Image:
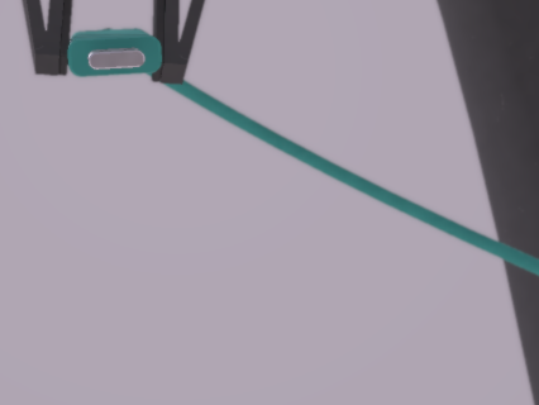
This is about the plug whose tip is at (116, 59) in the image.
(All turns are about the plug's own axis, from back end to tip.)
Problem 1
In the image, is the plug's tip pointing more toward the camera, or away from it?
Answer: Toward
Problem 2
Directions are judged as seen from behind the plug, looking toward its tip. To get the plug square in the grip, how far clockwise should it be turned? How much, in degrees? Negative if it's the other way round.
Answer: -7
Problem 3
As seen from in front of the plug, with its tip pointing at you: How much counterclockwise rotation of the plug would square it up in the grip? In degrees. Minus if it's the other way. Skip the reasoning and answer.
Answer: -7
